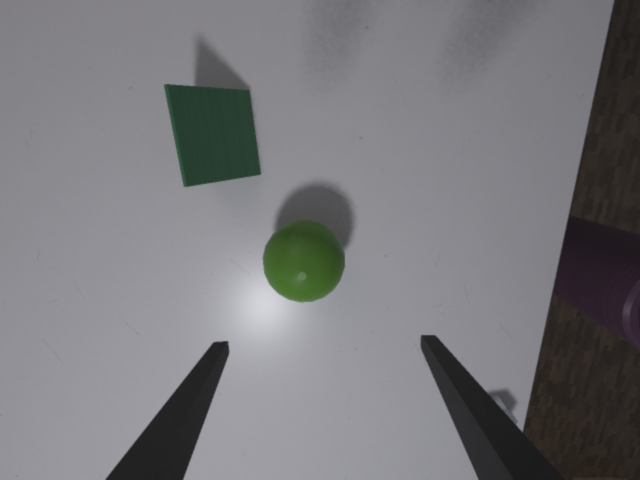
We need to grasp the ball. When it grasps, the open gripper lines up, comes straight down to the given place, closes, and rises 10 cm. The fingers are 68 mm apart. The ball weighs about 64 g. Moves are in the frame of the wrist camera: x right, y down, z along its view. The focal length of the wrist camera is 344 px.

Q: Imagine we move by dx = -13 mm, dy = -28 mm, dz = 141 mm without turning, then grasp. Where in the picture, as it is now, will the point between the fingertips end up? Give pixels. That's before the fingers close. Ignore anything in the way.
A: (304, 251)

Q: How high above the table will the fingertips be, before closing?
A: 14 mm

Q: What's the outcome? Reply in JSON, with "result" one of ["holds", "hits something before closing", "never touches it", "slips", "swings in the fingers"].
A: {"result": "holds"}
